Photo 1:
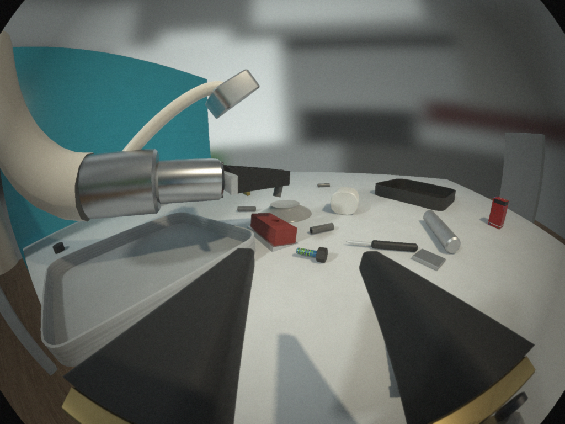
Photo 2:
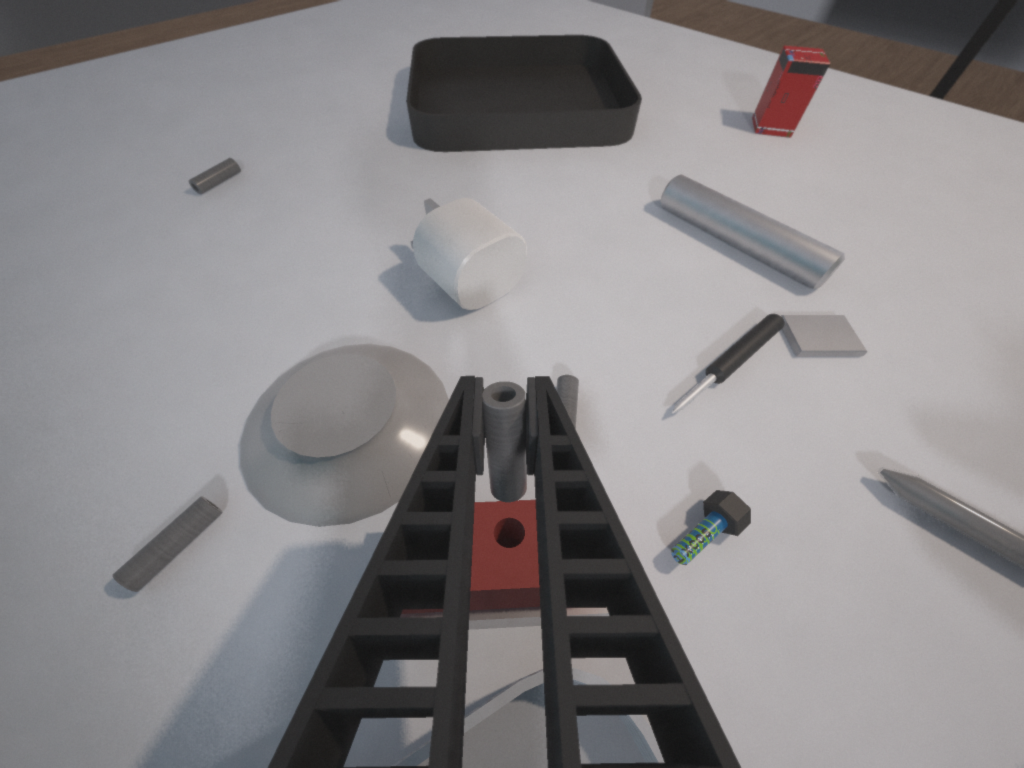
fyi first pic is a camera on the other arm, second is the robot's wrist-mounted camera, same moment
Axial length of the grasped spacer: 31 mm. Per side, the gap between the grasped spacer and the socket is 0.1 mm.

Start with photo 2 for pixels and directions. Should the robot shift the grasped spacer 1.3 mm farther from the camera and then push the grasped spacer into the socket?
No. Tilt the grasped spacer's rear end 9° closer to the camera, pivoting on its tip. Then make that move, and push it straight in.
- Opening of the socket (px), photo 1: (275, 220)
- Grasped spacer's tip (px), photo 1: (276, 196)
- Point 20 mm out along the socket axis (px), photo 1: (277, 204)
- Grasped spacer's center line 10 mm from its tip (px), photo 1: (278, 188)
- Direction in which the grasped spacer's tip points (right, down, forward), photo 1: [-0.21, 0.97, 0.13]
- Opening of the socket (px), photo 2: (509, 532)
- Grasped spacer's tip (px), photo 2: (508, 487)
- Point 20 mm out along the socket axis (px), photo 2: (509, 500)
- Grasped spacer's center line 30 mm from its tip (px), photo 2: (503, 396)
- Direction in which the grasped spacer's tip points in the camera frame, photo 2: [0.03, 0.79, 0.61]
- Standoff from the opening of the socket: 29.4 mm
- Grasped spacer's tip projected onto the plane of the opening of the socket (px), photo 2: (508, 536)
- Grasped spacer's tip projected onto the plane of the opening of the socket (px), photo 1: (274, 220)
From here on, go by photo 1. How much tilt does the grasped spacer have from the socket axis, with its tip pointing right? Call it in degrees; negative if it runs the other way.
-7
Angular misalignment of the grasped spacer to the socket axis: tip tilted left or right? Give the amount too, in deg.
Left, 7°
